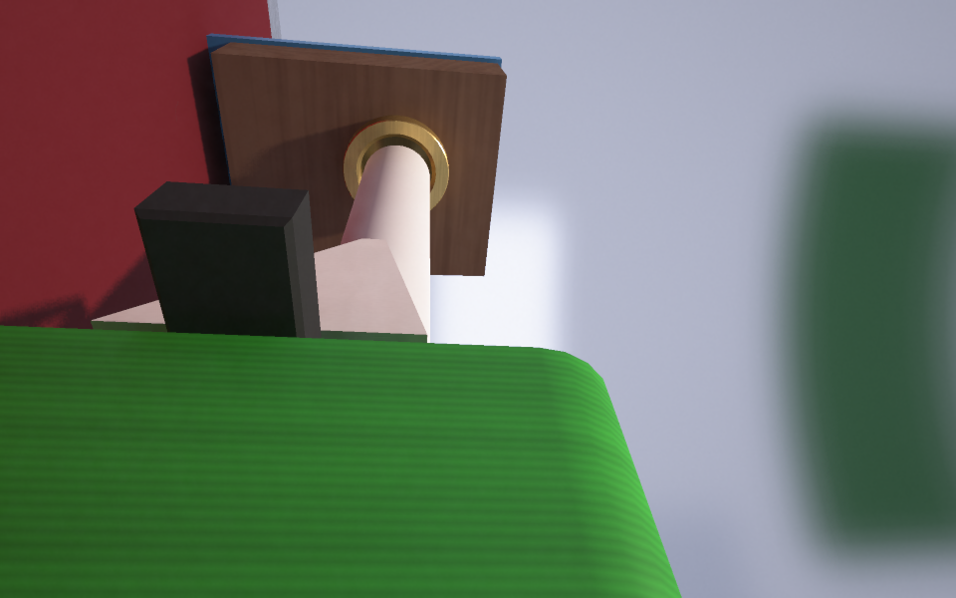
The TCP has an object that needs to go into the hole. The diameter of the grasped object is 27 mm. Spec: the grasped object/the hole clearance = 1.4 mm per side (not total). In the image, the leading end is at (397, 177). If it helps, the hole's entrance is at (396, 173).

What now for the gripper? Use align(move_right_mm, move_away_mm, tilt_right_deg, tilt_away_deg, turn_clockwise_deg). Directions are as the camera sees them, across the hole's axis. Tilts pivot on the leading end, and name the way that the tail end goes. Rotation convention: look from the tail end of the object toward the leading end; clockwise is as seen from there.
align(-0.3, -0.5, 2, 1, 0)
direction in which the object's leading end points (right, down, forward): [-0.08, -0.52, 0.85]
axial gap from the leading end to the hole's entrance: 4 mm
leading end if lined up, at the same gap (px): (396, 176)
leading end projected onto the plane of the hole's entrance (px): (397, 174)
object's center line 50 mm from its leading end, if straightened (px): (394, 230)
